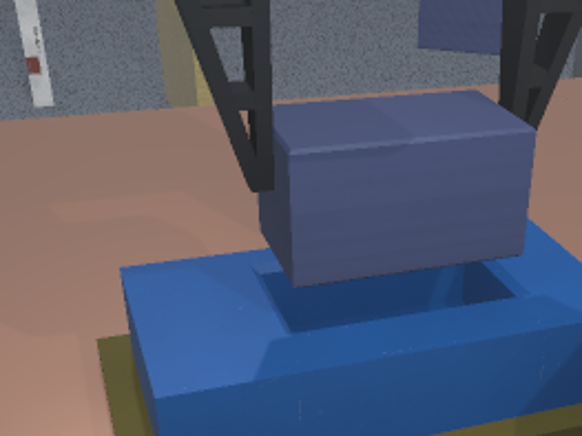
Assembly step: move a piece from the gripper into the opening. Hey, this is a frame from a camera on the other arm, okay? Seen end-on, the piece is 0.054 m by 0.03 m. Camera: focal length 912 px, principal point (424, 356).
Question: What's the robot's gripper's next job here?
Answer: It's lined up and straight, so slide it straight in.
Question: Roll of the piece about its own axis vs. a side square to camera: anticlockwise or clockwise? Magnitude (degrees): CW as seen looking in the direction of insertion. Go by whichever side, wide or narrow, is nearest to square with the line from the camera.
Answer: anticlockwise, 21°
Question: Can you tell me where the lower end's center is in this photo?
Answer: (390, 245)
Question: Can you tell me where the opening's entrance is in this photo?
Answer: (388, 279)
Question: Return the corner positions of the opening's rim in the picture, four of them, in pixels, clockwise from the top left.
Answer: (259, 266), (466, 238), (519, 291), (293, 328)
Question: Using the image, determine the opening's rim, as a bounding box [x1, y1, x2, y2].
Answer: [259, 238, 519, 328]
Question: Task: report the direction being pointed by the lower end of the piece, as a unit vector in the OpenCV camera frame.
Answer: [-0.04, 0.85, 0.53]
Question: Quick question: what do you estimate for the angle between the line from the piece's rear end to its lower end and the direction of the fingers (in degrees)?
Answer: 0°
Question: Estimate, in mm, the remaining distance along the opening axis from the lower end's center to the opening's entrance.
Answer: 9.0 mm
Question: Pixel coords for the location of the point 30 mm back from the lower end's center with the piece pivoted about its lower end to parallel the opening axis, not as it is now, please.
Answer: (393, 117)
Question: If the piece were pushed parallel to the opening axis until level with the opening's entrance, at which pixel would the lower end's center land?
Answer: (389, 279)
